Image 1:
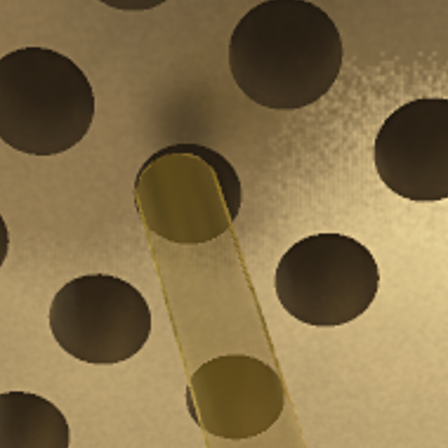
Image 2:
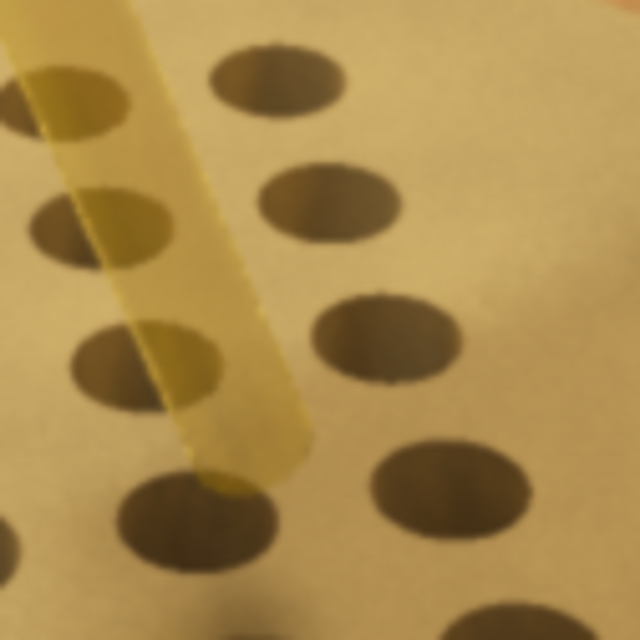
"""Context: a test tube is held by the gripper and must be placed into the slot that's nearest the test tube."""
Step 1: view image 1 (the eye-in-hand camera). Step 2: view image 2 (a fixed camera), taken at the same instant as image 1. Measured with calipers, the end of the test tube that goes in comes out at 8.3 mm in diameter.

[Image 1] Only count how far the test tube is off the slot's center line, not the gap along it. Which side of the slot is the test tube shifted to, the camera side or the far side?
The camera side, 5 mm.

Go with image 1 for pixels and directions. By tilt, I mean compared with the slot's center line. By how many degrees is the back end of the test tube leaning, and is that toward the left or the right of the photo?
15°, toward the right.

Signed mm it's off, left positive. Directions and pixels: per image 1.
1 mm

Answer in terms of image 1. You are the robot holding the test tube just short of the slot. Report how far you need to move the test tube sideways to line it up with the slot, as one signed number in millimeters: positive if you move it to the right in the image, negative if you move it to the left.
+1 mm

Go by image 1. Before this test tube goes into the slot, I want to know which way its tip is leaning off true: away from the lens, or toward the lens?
Toward the lens

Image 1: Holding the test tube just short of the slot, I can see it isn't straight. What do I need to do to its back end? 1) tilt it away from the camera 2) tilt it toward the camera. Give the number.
2

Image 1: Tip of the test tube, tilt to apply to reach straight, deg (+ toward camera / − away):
-14°
